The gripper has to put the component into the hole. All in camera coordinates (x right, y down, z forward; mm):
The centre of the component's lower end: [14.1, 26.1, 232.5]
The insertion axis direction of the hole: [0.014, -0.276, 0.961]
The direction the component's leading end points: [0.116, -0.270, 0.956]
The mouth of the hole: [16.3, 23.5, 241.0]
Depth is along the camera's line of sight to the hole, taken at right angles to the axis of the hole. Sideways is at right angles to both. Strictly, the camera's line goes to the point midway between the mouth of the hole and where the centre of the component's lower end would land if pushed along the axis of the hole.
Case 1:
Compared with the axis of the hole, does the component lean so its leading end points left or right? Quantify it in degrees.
Right, 6 deg

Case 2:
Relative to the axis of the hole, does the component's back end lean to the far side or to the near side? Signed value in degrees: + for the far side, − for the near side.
-1

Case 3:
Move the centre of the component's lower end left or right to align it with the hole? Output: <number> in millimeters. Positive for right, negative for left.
2
